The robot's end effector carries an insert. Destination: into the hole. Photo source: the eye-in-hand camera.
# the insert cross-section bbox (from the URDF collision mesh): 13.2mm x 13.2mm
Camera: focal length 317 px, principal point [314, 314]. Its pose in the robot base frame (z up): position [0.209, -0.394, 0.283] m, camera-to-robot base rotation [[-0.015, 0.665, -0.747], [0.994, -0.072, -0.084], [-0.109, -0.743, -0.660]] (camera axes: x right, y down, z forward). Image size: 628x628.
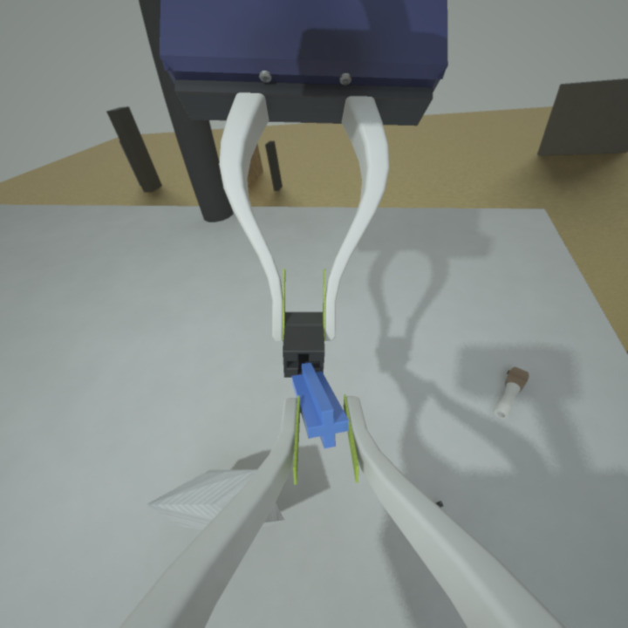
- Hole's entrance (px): [303, 365]
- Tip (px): [307, 377]
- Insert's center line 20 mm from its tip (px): [316, 401]
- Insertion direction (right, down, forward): [-0.02, -0.65, 0.76]
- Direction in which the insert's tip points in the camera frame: [-0.20, -0.24, 0.95]
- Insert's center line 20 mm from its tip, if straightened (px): [307, 420]
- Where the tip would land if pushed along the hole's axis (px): [307, 369]
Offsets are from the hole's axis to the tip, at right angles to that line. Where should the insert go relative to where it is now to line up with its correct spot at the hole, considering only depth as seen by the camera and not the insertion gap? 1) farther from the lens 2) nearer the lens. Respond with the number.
2
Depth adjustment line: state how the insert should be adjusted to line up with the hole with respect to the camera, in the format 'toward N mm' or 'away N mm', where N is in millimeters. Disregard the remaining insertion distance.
toward 2.8 mm
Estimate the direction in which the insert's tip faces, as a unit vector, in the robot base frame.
[-0.86, -0.26, -0.43]
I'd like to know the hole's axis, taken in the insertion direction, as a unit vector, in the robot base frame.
[-1.00, -0.04, -0.02]
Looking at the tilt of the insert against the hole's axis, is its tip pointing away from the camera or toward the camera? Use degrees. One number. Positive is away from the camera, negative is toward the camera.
26
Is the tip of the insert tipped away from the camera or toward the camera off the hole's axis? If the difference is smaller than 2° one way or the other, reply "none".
Away
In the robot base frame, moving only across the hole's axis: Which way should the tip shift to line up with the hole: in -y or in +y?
-y
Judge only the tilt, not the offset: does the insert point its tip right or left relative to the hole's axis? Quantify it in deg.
10° left
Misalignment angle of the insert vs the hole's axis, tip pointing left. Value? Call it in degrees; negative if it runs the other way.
10
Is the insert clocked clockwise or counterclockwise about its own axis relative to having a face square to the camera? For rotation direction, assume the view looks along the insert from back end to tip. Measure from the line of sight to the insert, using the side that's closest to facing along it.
Clockwise
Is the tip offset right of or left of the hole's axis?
Right
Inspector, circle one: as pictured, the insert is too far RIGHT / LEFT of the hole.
Right
